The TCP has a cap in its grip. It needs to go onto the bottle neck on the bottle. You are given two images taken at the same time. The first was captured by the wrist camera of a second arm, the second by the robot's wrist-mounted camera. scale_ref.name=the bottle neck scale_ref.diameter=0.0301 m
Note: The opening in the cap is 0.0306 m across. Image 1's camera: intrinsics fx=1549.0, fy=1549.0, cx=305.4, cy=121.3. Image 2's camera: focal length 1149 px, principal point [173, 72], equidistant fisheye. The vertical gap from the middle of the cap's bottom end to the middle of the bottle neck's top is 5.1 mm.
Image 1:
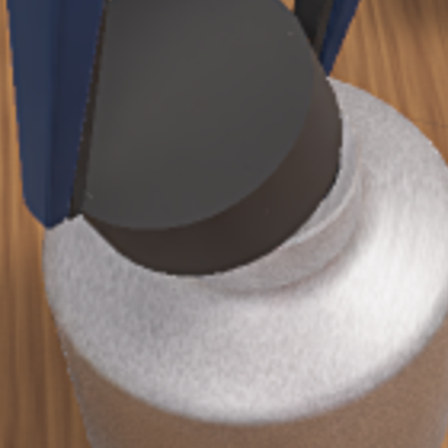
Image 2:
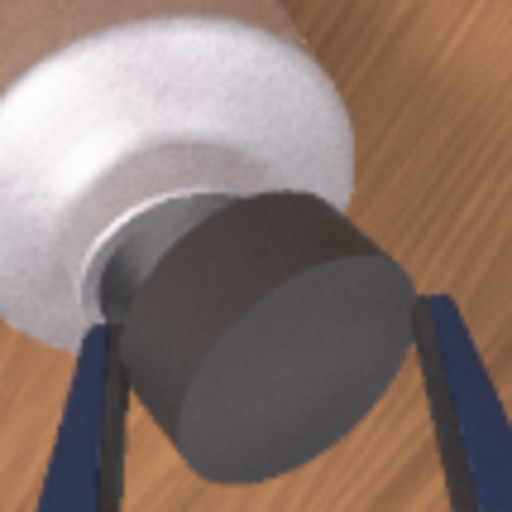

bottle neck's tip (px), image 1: [248, 155]
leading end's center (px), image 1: [209, 149]
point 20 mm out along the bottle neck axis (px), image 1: [240, 58]
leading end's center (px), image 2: [239, 306]
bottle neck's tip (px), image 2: [189, 283]
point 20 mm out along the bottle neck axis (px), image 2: [230, 389]
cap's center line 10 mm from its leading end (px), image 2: [282, 352]
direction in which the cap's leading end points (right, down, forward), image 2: [-0.50, -0.45, 0.74]
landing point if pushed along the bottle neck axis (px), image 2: [228, 281]
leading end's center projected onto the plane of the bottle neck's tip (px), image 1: [212, 172]
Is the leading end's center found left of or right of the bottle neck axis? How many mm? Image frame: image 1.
left, 5.0 mm
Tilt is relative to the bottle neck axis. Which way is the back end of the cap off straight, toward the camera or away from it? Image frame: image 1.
Toward the camera, by 8°.
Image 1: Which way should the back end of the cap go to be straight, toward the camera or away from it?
Away from the camera, by 8°.
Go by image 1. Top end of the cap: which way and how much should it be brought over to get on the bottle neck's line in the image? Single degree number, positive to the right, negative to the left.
15°
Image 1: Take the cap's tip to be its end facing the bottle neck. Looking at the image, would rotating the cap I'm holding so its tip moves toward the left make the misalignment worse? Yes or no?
No
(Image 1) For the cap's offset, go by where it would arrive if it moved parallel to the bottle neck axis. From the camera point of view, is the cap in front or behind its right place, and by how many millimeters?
In front, 2.1 mm
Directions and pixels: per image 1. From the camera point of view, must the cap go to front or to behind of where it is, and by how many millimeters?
To behind, 2.1 mm
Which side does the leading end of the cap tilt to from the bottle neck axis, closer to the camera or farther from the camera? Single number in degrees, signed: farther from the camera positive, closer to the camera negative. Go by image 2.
-6
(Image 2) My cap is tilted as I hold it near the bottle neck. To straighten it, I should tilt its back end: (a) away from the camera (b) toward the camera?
b
